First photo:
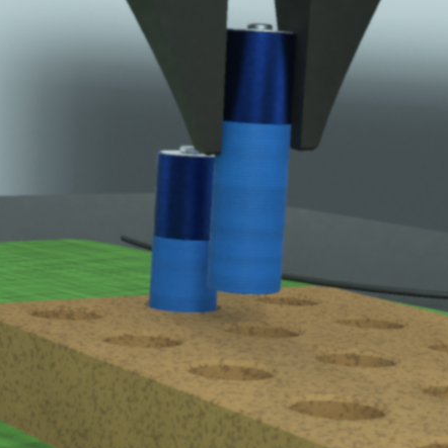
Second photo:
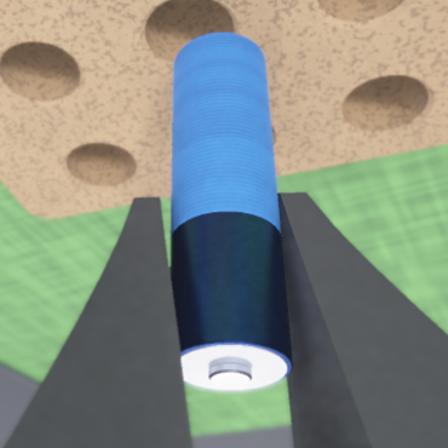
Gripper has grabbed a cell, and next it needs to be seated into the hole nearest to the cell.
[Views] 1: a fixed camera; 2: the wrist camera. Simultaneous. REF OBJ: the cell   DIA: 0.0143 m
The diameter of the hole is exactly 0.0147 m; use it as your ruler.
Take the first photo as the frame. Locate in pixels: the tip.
(243, 289)
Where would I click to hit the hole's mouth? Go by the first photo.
(262, 329)
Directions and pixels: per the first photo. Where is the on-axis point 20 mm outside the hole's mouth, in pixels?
(268, 228)
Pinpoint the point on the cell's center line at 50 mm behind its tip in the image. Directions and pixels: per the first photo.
(259, 30)
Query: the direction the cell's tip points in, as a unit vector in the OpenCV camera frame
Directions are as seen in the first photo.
[-0.06, 0.99, 0.09]
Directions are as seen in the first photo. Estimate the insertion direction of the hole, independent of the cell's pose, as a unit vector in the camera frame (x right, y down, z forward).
[-0.06, 0.99, 0.09]
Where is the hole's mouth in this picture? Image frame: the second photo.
(189, 35)
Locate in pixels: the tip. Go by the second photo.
(219, 66)
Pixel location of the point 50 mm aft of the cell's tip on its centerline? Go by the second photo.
(229, 369)
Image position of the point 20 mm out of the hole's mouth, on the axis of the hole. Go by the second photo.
(189, 126)
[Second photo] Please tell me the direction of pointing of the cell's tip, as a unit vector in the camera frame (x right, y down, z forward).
[0.06, -0.82, 0.57]
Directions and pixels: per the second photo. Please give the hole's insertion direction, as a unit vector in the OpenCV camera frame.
[0.06, -0.82, 0.57]
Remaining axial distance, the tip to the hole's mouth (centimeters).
0.8 cm
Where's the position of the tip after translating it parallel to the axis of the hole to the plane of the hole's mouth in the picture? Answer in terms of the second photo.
(217, 31)
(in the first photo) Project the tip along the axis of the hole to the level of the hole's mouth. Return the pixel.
(241, 330)
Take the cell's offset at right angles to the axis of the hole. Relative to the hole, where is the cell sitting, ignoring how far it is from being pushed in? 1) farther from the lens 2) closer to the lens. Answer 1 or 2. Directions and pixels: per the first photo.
2
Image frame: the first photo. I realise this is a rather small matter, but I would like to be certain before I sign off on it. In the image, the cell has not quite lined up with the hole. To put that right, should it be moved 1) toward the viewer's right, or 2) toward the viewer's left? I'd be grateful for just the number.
1
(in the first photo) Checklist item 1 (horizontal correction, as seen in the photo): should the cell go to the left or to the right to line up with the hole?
Right
